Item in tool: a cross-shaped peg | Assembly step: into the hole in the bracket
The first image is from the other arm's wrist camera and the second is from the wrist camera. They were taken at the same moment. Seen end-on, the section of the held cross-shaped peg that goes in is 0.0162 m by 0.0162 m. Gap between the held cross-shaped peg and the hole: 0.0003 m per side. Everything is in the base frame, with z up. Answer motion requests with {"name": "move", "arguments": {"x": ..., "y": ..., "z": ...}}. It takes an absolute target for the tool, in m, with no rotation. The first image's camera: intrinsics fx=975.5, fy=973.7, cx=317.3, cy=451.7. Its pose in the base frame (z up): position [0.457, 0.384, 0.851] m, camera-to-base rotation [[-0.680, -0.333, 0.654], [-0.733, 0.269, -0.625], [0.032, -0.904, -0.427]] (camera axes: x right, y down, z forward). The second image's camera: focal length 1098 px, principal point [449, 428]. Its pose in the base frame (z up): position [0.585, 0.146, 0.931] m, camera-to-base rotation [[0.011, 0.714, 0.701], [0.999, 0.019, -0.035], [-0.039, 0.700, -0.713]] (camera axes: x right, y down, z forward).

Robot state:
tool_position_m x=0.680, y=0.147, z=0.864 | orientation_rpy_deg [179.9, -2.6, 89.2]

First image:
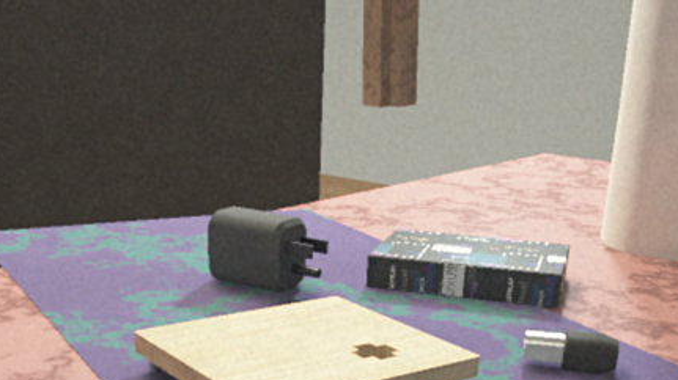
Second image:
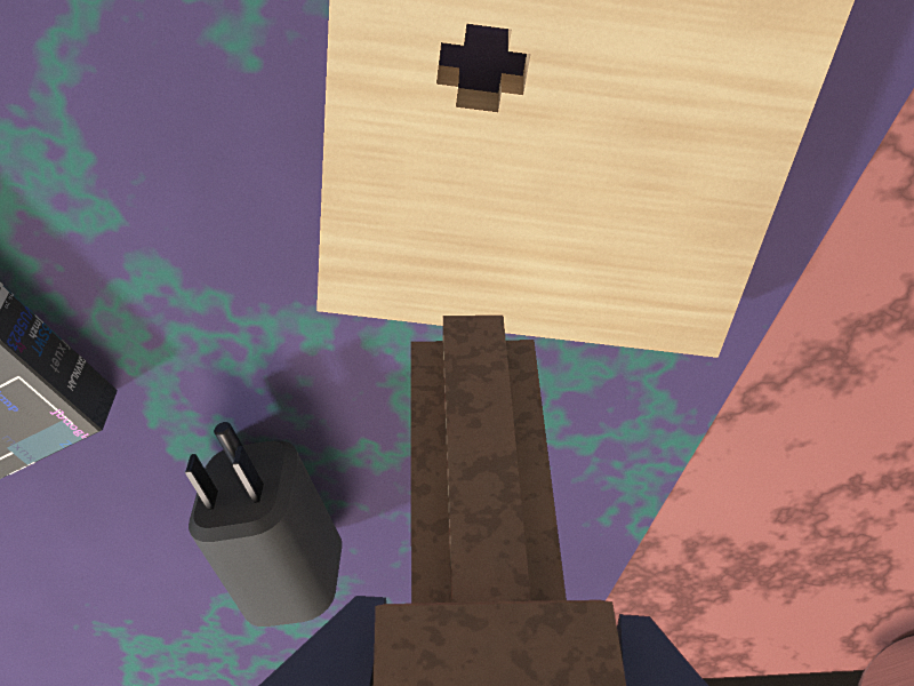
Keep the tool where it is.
{"name": "move", "arguments": {"x": 0.680, "y": 0.147, "z": 0.864}}

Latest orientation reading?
[179.9, -2.6, 89.2]

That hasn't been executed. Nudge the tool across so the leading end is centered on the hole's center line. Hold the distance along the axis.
{"name": "move", "arguments": {"x": 0.680, "y": 0.147, "z": 0.864}}
